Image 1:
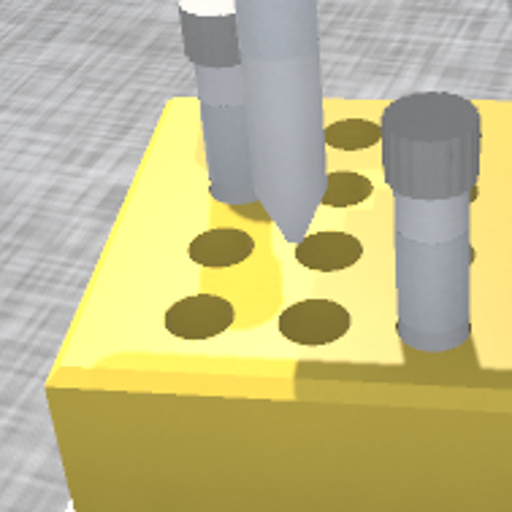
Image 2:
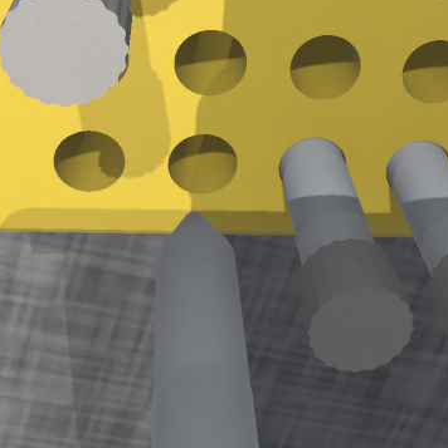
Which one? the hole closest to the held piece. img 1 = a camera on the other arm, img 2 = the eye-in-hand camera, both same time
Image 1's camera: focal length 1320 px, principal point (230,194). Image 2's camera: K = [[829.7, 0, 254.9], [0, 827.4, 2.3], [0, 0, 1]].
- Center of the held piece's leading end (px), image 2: (193,219)
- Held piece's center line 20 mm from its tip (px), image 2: (199,335)
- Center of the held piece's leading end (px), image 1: (295,239)
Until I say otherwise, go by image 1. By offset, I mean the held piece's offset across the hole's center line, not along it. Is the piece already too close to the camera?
No
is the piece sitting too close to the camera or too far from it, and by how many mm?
too far from the camera, 0.6 mm
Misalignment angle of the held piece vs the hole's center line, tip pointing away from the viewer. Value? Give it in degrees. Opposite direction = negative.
0
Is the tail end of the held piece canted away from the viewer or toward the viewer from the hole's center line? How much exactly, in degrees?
0°
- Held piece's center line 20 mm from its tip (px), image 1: (283,104)
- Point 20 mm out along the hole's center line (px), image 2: (209,255)
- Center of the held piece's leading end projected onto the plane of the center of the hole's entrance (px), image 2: (191,162)
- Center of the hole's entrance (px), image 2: (202,164)
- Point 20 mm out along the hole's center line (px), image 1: (304,198)
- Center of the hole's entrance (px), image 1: (314,321)
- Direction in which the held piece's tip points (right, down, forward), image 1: [0.09, 0.82, 0.56]
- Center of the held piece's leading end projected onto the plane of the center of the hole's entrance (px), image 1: (302,319)
